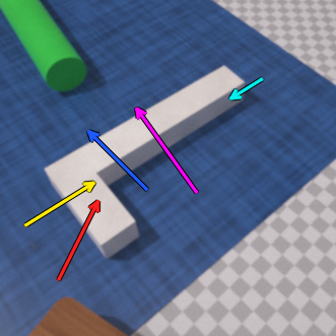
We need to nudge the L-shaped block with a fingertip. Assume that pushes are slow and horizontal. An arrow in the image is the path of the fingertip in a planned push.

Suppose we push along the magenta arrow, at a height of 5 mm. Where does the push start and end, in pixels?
From (196, 191) to (136, 108)

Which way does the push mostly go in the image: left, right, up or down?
up

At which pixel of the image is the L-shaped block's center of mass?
(143, 147)

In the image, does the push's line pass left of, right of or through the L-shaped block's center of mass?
Right of it

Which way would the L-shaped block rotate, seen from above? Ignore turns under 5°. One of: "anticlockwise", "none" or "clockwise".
anticlockwise
